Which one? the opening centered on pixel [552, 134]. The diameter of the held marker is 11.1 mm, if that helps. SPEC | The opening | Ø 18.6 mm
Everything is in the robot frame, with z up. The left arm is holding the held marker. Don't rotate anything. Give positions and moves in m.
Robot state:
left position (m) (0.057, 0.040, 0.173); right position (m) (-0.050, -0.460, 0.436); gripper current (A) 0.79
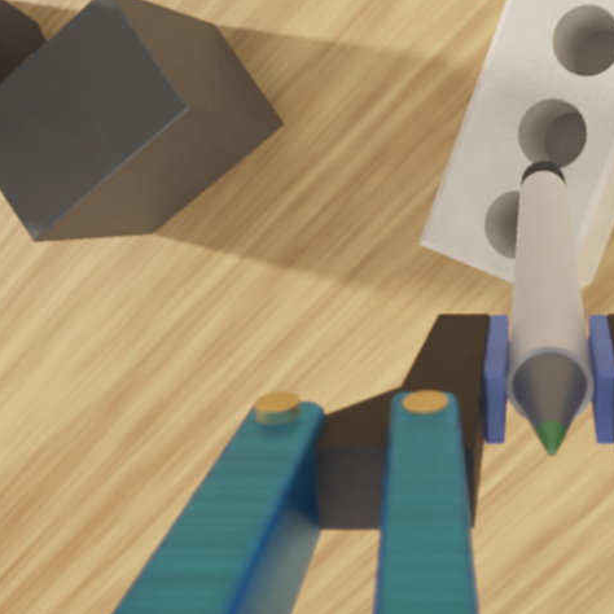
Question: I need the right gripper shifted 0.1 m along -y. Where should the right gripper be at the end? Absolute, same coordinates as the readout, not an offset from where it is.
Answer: (-0.050, -0.560, 0.436)
